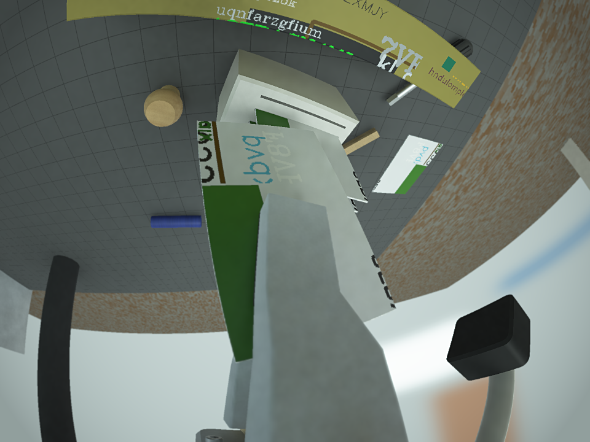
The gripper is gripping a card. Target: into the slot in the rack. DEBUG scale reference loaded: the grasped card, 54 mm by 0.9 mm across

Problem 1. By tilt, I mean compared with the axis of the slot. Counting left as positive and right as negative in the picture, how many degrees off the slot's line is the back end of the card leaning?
-6°
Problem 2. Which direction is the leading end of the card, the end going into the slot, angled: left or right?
left
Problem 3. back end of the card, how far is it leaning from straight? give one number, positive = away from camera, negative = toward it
+7°
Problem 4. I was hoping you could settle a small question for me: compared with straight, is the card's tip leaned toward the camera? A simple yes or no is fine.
Yes
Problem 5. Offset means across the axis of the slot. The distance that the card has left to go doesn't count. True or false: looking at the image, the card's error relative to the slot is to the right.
False
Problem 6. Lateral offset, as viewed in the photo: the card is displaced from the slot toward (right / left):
Left
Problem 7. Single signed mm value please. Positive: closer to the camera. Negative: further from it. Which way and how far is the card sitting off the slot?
16.8
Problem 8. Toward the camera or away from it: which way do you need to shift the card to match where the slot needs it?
Away
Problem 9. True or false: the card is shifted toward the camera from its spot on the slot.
True
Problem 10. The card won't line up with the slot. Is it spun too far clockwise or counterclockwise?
It's spun 7° too far counterclockwise.
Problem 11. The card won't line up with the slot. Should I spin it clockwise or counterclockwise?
Spin it 7° clockwise.
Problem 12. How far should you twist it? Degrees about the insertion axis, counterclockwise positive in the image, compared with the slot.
-7
